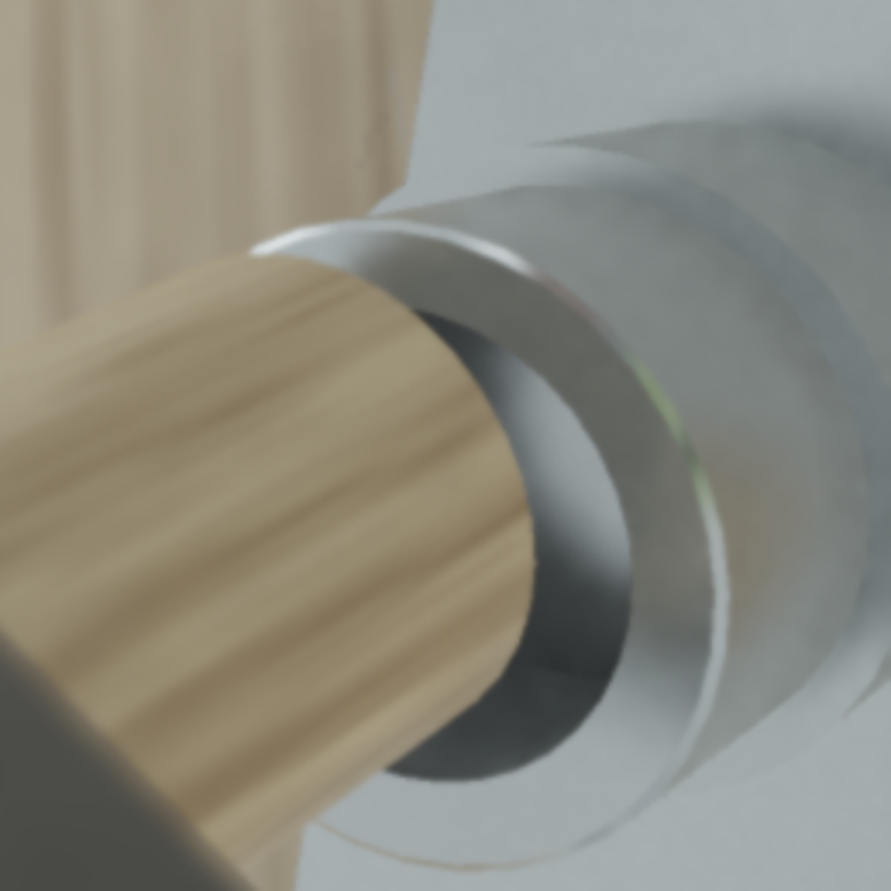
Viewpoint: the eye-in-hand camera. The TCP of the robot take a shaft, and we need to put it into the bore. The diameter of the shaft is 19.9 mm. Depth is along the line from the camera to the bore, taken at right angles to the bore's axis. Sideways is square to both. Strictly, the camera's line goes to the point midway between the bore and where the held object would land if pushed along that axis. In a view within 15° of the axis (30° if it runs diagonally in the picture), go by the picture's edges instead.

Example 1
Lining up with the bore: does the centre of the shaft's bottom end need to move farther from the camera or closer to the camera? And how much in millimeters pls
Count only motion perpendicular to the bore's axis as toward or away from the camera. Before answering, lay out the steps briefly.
Tip at [333, 475], bore at [398, 540]
Gap along the axis ≈ 7.9 mm
Pushed straight in, it lands at [410, 447]
Its miss has a component of 50.1 px closer to the camera
Scale that way ≈ 20.52 px/mm
Offset = 50.1 / 20.52 = 2.4 mm
So: Farther, 2.4 mm

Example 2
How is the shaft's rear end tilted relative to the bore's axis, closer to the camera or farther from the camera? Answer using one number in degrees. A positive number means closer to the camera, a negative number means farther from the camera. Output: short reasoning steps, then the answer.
Tip at [333, 475]
10 mm back along its center line: [197, 553]
If it were straight, that would be at [221, 517]
The difference has a component of 39.0 px farther from the camera
At about 22.2 px/mm, that's 39.0 / 22.2 = 1.8 mm
Its rear end leans asin(1.8 / 10) = 10° that way, so its tip points closer to the camera
So: -10

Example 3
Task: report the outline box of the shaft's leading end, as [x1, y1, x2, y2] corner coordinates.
[174, 289, 508, 665]

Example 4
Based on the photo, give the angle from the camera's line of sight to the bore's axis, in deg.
27°

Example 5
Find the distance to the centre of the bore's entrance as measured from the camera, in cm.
12.4 cm

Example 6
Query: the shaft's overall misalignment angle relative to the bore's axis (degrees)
11°
